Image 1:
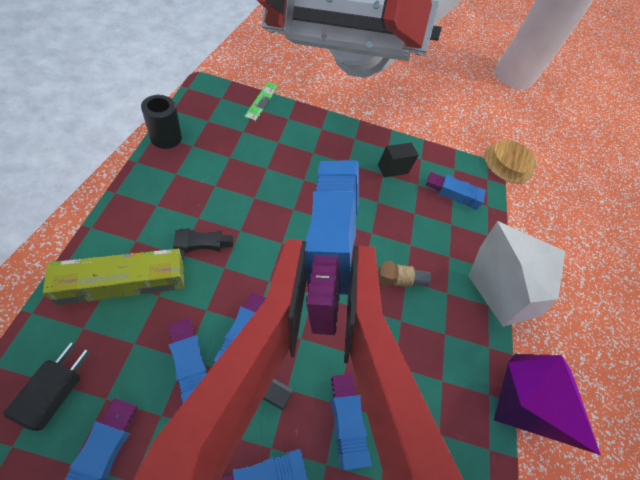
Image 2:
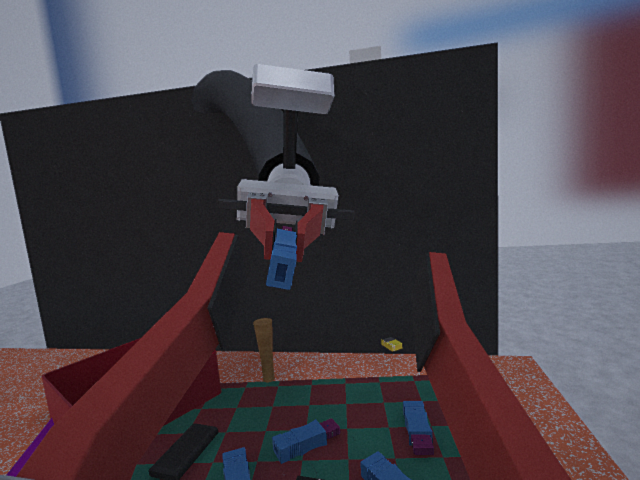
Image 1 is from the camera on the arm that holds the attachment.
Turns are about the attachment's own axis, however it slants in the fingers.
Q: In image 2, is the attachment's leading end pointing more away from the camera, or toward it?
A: toward

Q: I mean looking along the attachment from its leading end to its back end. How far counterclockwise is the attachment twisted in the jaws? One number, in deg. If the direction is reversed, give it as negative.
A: -6

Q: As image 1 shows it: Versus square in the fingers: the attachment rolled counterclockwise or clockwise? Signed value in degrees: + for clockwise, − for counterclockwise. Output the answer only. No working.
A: -6

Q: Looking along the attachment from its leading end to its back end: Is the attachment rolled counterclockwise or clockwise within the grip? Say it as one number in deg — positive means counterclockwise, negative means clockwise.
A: -6

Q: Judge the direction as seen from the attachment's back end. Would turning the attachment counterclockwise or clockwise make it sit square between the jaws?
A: clockwise
